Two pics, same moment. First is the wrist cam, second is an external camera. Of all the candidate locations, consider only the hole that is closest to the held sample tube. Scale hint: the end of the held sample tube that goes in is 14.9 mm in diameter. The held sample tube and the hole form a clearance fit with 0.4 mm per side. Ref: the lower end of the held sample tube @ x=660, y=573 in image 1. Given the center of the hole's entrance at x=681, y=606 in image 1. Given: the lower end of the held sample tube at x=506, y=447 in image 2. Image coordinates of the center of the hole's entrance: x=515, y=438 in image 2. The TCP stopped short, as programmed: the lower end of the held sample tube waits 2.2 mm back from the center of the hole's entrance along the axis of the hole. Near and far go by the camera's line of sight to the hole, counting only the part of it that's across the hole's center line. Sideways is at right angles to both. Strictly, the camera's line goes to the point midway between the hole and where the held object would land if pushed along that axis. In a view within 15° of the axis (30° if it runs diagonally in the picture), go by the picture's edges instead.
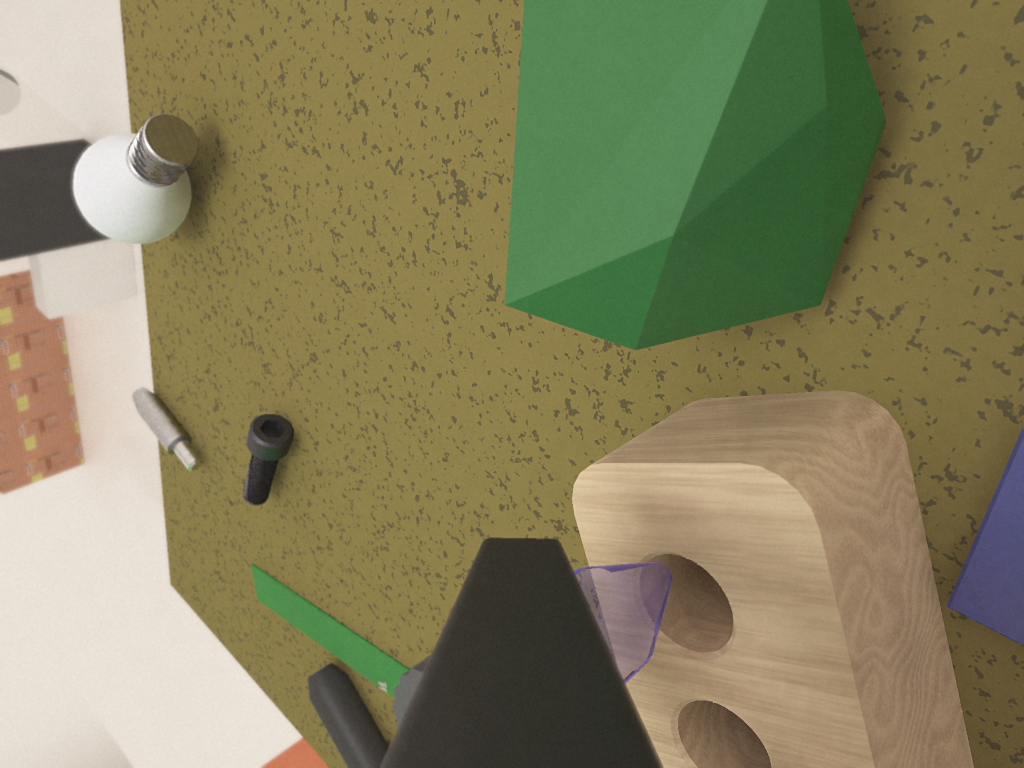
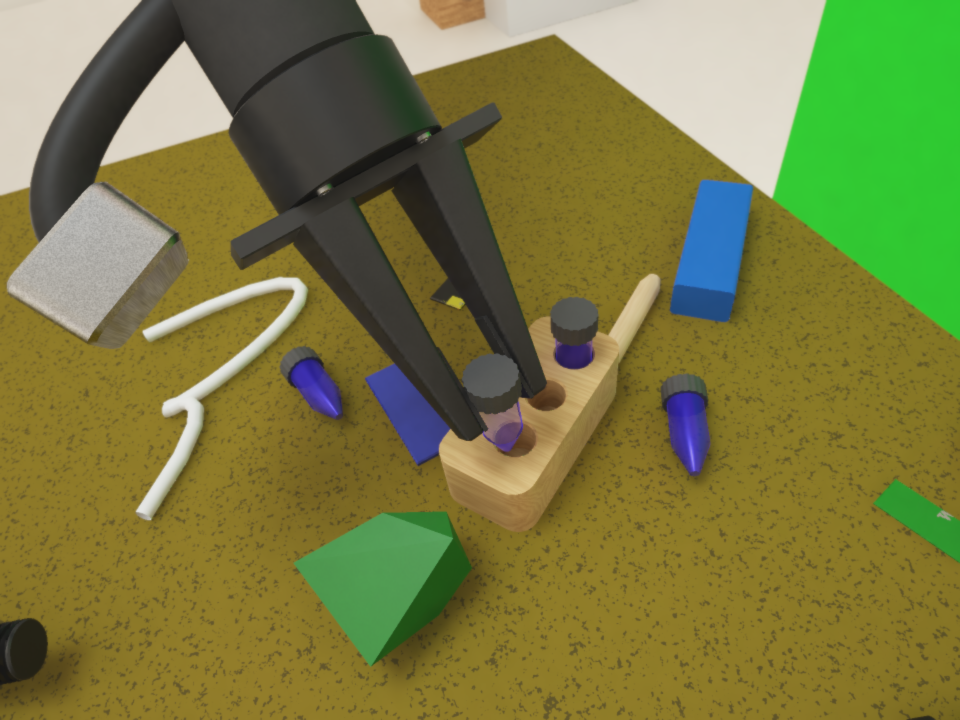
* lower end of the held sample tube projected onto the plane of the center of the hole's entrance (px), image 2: x=507, y=450
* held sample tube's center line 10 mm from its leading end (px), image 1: x=621, y=606

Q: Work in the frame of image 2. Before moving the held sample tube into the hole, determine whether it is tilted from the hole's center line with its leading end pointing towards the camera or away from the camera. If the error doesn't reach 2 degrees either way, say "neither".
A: neither

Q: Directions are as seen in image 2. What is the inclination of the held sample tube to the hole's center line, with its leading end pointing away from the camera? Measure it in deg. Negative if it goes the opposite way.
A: 0
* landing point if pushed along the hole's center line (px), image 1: x=669, y=566
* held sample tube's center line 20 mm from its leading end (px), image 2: x=499, y=415
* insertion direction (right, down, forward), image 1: [0.67, -0.32, 0.67]

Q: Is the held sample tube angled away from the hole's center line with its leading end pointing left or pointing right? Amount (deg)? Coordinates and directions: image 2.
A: 3 degrees right

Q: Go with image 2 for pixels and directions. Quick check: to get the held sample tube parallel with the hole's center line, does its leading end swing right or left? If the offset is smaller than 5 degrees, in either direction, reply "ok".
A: ok
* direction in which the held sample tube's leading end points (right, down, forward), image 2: [0.16, 0.65, 0.74]
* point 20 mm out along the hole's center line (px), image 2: x=511, y=406

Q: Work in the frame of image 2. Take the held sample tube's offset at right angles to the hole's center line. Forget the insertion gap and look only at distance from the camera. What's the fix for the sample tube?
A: Move it away from the camera.

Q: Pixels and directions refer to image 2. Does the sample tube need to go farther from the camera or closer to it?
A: Farther from the camera, by 5 mm.
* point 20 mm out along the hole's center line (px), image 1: x=597, y=682

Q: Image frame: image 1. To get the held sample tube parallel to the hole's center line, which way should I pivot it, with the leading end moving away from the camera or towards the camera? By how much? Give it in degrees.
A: 3 degrees towards

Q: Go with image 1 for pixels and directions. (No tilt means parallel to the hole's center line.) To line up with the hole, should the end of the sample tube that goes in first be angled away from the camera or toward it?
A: toward
